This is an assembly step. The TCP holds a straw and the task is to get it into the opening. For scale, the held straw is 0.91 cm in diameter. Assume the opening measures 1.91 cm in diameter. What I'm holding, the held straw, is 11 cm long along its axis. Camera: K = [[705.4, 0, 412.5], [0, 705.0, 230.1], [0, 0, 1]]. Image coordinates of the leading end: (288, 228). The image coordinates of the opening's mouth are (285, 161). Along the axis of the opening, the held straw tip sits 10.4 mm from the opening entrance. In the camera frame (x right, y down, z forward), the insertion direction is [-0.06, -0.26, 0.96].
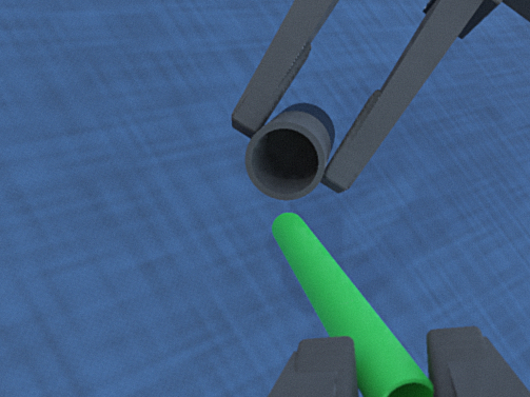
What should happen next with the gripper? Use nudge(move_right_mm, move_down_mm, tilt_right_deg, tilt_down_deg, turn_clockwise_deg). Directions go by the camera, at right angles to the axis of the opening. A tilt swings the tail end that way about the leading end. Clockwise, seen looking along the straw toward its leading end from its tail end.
nudge(-1.2, -17.1, -15, 1, 0)
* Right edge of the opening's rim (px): (318, 161)
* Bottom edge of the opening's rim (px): (286, 194)
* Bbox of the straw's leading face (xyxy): [271, 212, 304, 244]
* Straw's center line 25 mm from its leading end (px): (303, 250)
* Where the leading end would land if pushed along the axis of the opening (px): (292, 219)
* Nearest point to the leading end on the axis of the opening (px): (280, 168)
